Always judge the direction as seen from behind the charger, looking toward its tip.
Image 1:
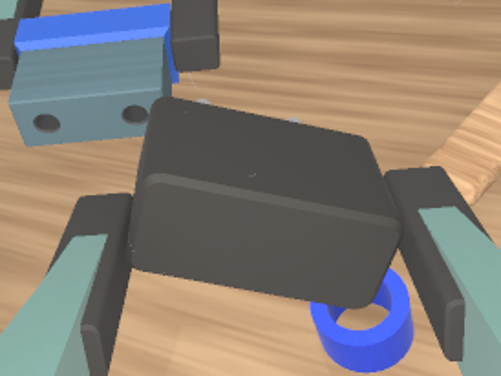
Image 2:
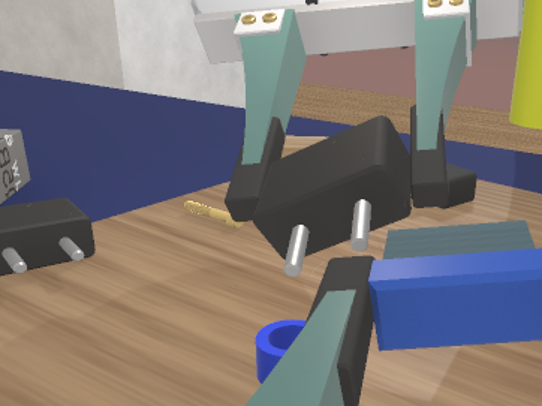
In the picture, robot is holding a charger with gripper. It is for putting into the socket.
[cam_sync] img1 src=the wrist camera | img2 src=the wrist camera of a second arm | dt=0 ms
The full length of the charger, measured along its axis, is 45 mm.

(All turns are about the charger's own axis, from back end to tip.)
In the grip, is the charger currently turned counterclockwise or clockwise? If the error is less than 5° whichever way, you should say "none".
Clockwise

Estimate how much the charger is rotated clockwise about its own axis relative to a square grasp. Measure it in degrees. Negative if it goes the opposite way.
19
